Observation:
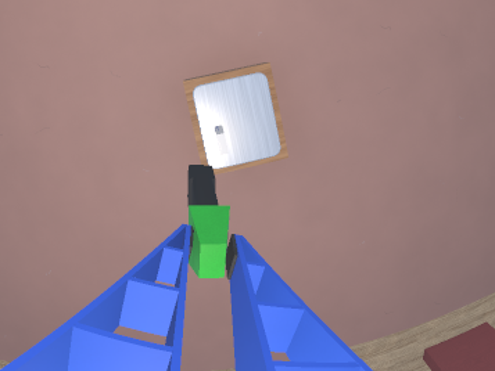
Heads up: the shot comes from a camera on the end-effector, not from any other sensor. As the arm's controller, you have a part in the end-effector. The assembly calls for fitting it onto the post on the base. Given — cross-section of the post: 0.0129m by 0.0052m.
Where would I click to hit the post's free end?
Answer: [222, 144]
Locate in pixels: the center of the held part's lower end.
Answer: [199, 181]
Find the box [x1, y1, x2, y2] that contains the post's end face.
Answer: [215, 133, 228, 155]
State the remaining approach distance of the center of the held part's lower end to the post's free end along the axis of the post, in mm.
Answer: Can't tell exactly when looking along the axis: probably 0 to 17 mm. A look from the side would settle it.
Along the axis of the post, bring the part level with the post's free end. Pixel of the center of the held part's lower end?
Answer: [199, 178]
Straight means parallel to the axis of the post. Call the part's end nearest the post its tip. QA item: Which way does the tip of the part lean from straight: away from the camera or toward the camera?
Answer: The tip leans 4.8° toward the camera.
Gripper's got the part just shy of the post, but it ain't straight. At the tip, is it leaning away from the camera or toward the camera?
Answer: Toward
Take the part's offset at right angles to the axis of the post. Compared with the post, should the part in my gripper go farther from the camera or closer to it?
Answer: It should go closer to the camera.
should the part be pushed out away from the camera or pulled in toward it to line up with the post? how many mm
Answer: pulled in toward the camera, 20.2 mm
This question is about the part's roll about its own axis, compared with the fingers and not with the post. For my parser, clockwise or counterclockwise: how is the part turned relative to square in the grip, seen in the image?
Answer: counterclockwise
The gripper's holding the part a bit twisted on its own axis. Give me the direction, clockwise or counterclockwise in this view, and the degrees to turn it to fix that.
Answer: Clockwise, 10.8°
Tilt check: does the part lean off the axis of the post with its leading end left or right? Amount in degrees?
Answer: 3.1 degrees left
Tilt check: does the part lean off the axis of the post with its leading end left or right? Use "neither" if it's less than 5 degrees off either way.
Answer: neither
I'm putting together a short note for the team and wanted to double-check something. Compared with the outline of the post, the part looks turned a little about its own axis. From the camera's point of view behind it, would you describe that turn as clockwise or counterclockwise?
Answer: Clockwise
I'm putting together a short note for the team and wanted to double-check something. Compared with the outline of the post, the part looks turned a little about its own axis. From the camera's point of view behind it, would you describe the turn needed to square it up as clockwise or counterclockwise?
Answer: Counterclockwise
